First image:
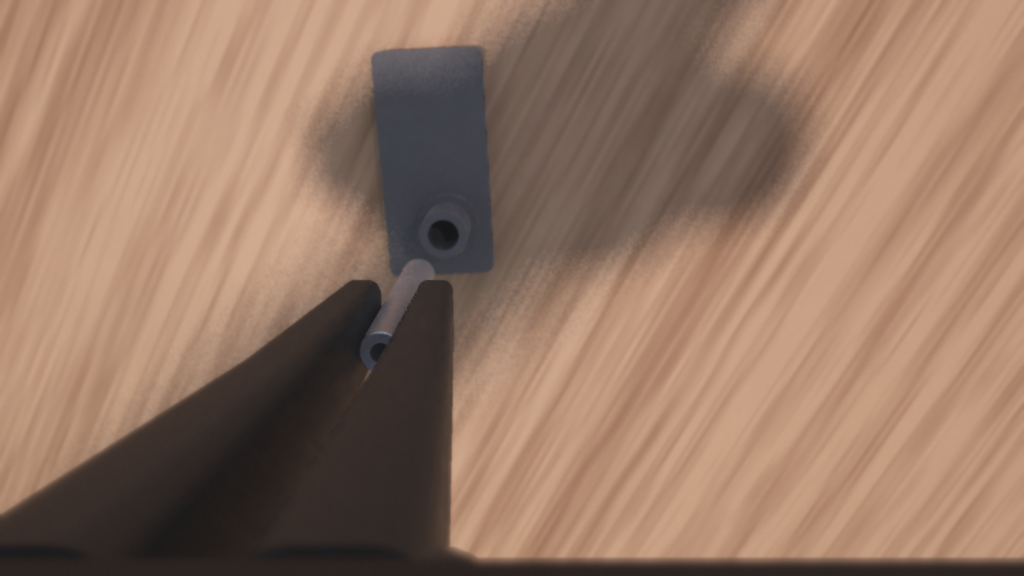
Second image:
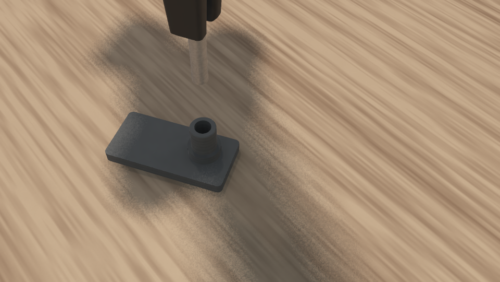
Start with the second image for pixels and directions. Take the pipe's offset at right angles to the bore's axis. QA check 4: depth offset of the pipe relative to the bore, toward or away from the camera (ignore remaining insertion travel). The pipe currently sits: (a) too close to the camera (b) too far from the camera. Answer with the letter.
a
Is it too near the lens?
Yes
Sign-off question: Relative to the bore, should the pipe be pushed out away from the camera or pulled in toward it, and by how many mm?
Out away from the camera, 3 mm
